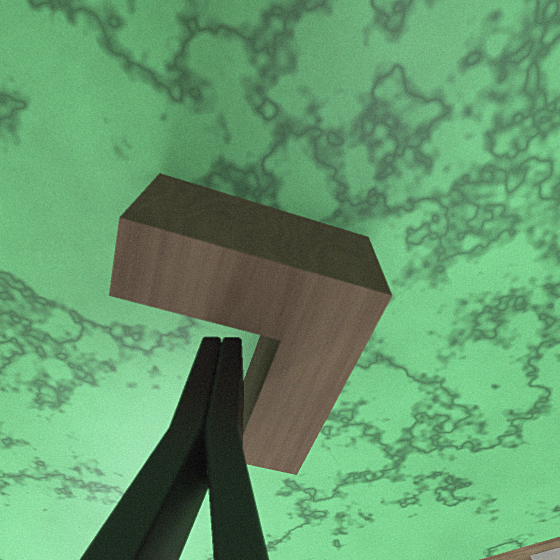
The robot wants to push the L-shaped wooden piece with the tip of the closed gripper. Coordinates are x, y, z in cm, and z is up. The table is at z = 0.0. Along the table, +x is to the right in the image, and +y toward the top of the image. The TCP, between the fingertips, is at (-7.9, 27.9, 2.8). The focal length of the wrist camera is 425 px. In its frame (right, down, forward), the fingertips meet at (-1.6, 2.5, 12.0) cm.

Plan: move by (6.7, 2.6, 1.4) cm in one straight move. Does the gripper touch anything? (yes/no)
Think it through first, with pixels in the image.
Path of the gripper's tip: (223, 367) to (511, 323)
Height above the table: 2.8 cm to 4.2 cm
After 0.4 cm, a finger hits the L-shaped wooden piece at (256, 404).
Answer: yes

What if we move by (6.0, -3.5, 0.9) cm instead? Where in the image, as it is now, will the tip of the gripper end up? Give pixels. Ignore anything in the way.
(424, 475)
